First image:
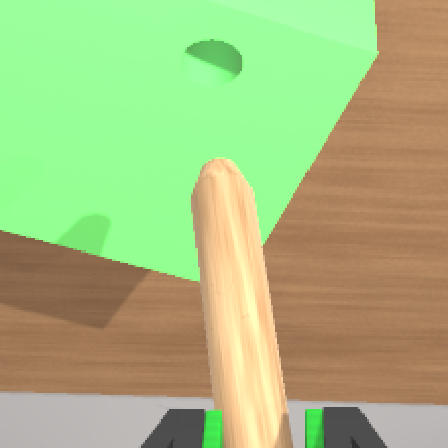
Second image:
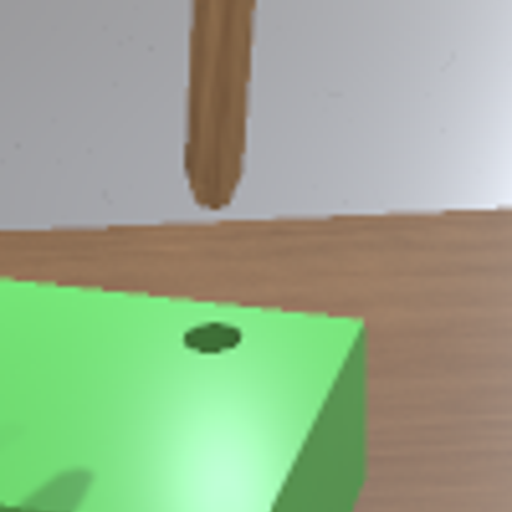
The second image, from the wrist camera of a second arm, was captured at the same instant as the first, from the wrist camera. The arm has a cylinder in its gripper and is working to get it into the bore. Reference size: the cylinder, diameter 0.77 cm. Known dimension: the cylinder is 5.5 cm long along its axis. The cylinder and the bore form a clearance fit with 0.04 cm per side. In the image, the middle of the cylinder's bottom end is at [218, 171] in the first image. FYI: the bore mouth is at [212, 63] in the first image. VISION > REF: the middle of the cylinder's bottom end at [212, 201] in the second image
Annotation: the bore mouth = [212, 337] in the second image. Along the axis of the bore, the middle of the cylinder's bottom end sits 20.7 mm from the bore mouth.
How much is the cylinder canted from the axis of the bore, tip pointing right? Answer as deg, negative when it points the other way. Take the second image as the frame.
-7
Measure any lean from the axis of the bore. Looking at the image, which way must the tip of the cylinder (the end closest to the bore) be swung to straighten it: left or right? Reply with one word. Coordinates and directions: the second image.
right
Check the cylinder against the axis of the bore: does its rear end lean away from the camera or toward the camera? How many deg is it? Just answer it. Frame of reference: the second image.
0°
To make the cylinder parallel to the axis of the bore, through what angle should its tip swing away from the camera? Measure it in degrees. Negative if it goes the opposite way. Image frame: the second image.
0
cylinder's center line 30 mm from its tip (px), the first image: [245, 367]
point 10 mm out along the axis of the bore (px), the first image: [209, 113]
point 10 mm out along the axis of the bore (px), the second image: [207, 275]
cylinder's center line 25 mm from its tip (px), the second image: [223, 13]
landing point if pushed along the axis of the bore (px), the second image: [222, 335]
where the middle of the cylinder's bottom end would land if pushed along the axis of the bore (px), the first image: [223, 61]
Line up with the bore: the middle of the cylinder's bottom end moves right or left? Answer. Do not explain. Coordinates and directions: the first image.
left
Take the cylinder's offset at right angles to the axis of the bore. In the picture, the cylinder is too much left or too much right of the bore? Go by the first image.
Too much right
